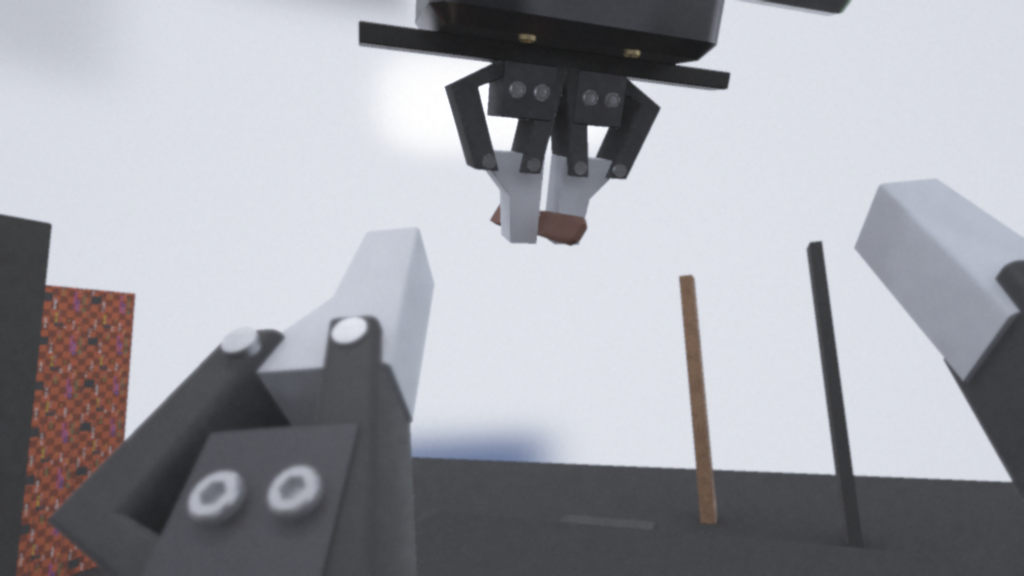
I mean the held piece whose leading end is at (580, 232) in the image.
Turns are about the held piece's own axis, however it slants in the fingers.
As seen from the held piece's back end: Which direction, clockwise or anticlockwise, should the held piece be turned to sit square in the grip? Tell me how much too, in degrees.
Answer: Clockwise, 29.3°
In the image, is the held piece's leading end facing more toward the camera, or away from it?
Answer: Toward
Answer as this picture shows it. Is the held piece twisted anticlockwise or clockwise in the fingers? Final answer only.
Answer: Clockwise
